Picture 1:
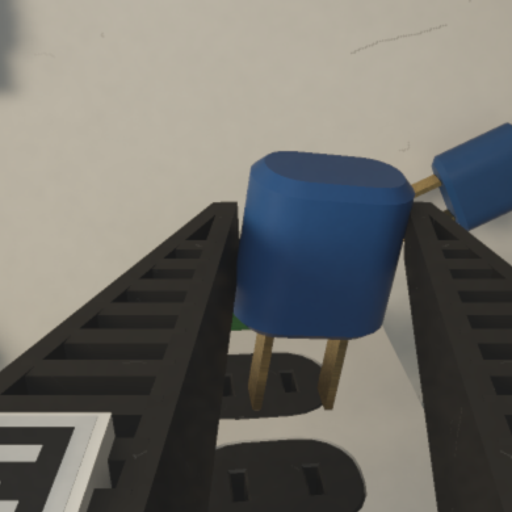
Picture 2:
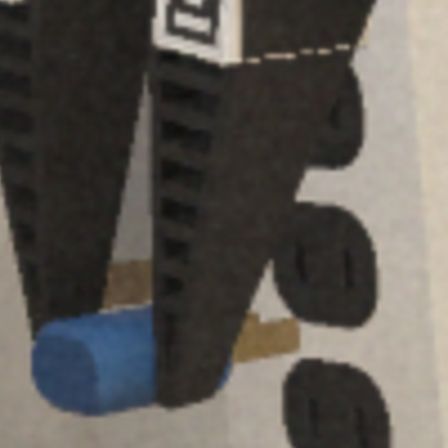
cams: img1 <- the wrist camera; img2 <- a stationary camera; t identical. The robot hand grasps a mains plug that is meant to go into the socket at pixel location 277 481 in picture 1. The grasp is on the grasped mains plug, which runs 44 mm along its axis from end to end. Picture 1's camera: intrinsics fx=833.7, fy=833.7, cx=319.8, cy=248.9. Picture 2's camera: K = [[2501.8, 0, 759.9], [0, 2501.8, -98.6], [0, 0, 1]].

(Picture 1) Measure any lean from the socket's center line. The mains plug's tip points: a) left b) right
a
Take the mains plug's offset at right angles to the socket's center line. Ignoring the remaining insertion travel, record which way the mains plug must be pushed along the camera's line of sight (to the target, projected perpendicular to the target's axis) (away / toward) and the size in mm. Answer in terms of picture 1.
Toward, 10.9 mm
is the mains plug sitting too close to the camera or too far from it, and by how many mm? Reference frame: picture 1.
too far from the camera, 10.9 mm
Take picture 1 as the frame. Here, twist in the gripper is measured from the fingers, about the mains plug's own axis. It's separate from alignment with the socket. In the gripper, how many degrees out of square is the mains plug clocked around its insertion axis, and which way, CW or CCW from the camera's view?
12° CCW
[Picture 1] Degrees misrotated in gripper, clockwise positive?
-12°
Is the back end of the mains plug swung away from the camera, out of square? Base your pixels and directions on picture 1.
No
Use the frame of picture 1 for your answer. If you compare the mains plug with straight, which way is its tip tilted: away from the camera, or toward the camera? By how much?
Away from the camera, 3 degrees
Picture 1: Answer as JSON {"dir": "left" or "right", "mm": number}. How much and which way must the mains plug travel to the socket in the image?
{"dir": "left", "mm": 1.7}
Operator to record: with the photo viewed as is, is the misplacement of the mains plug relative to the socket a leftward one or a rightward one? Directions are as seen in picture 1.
Rightward
